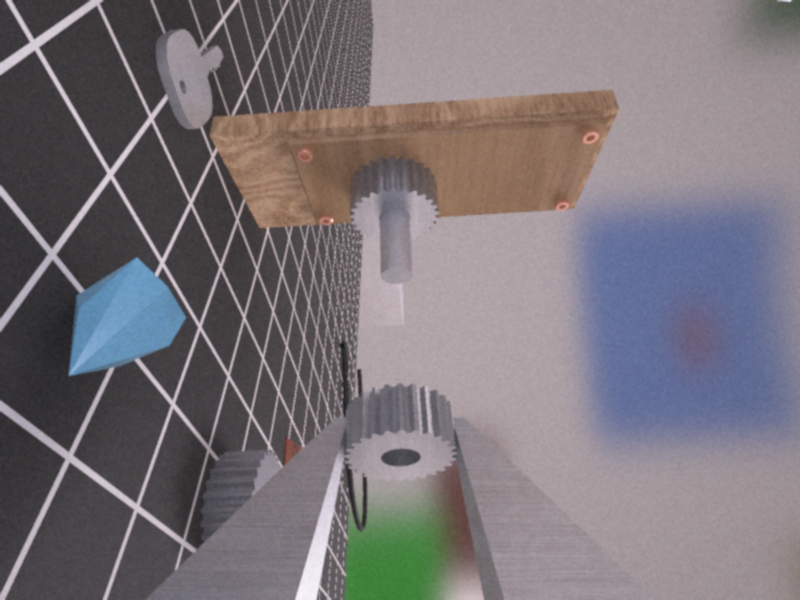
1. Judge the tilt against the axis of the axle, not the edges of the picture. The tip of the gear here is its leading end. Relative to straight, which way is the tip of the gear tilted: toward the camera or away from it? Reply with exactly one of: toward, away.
away
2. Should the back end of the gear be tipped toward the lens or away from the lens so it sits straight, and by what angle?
Away from the lens, 16.9°
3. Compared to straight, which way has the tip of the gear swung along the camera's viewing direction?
Away from the camera
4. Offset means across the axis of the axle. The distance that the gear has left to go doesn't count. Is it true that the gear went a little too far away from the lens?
Yes
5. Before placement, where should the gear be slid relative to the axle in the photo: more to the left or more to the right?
It should be slid more to the right.
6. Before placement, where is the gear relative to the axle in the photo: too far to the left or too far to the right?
It's too far to the left.
